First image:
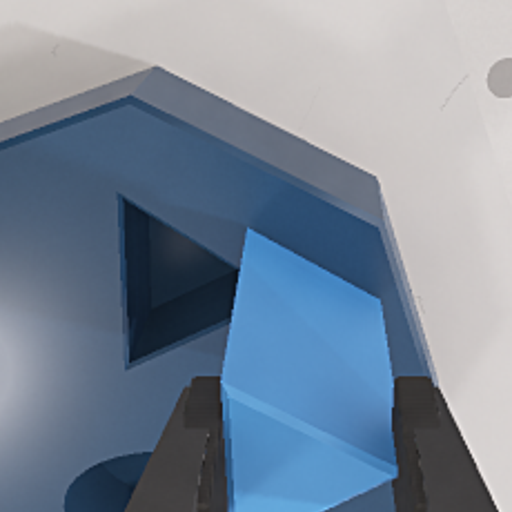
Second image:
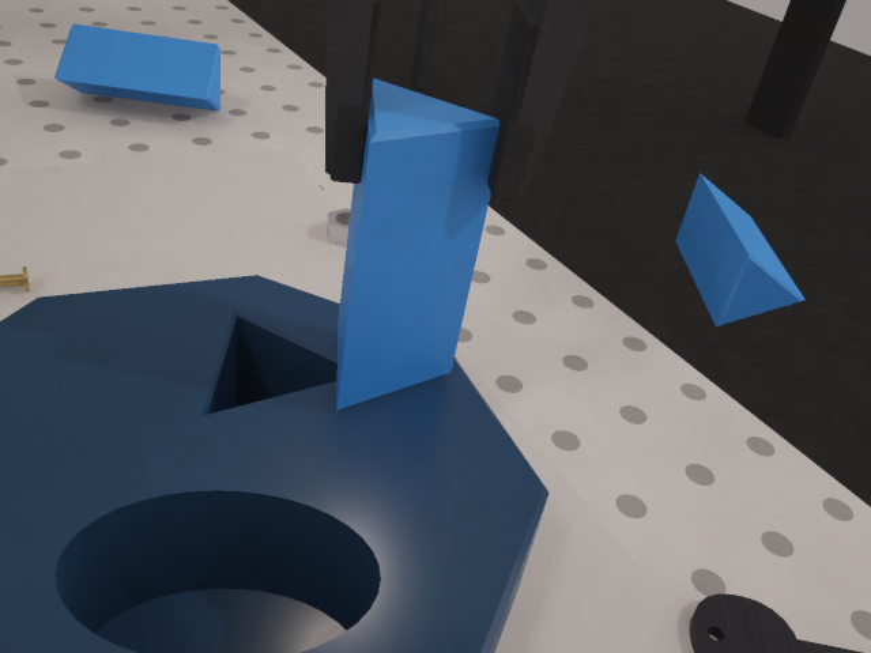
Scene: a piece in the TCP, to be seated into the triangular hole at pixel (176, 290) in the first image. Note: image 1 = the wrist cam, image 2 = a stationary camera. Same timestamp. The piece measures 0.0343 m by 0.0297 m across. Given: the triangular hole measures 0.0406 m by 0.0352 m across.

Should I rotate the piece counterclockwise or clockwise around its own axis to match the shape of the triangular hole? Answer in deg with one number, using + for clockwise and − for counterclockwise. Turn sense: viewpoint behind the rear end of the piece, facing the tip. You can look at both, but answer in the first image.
4

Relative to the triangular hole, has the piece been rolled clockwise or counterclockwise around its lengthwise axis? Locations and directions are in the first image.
counterclockwise

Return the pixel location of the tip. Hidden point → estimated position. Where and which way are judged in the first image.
[293, 298]

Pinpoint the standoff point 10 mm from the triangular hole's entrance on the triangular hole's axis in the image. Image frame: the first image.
[170, 308]

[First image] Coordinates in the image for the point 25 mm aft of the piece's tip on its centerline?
[291, 347]

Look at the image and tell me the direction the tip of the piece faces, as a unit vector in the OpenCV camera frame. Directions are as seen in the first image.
[0.00, -0.53, 0.85]

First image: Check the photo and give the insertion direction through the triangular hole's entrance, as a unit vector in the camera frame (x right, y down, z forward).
[0.02, -0.52, 0.86]

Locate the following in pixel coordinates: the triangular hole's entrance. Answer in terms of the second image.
[270, 362]

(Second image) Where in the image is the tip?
[375, 371]

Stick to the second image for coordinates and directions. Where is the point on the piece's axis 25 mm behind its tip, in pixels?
[387, 291]

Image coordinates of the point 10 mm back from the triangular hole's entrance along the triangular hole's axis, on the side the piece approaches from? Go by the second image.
[271, 331]

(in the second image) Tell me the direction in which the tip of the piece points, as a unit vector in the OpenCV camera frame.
[-0.16, 0.80, 0.58]

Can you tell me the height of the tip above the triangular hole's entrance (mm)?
0.4

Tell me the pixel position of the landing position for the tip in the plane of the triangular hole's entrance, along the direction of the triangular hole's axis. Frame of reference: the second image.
[375, 372]

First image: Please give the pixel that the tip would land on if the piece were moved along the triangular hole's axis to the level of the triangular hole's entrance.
[293, 297]
